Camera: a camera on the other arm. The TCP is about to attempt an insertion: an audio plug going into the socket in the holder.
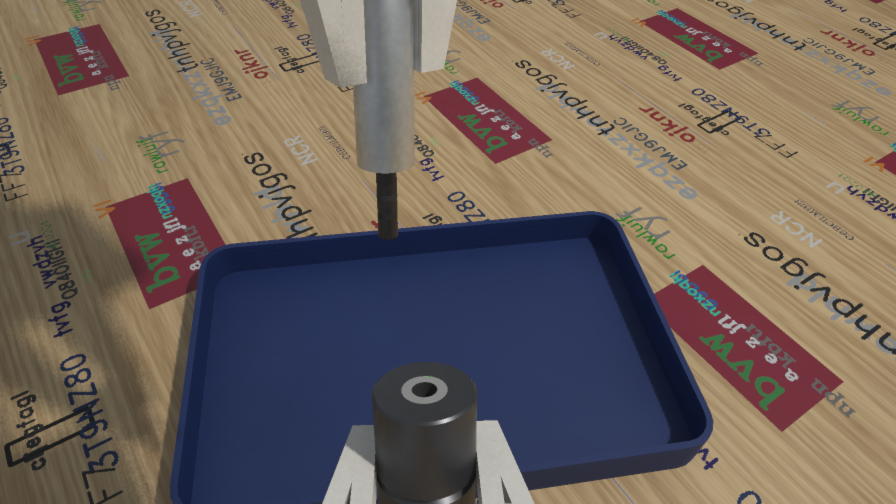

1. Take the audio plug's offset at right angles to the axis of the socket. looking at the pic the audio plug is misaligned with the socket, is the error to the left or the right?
to the left

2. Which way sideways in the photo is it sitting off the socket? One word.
left

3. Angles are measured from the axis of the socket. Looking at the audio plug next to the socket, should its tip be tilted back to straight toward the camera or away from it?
Its tip should be tilted back toward the camera.

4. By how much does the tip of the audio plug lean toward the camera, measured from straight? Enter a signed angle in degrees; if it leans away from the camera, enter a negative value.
-5°

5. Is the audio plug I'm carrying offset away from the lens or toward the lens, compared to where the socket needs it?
It's offset away from the lens.
